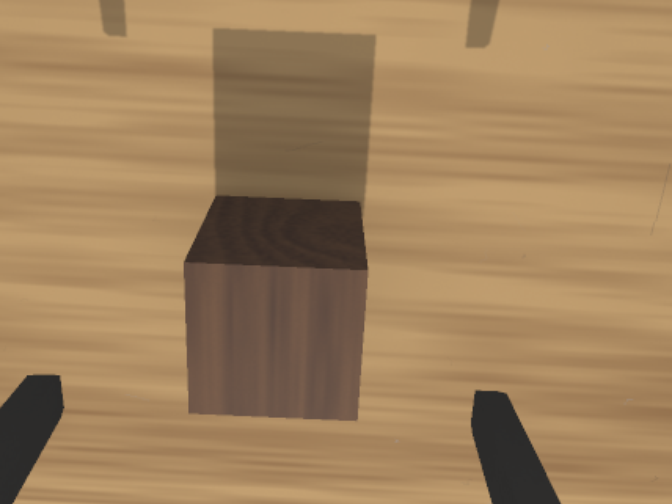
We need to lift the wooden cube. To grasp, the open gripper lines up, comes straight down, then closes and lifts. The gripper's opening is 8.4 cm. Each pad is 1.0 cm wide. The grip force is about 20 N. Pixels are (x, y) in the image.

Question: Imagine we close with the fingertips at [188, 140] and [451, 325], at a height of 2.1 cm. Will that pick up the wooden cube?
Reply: No
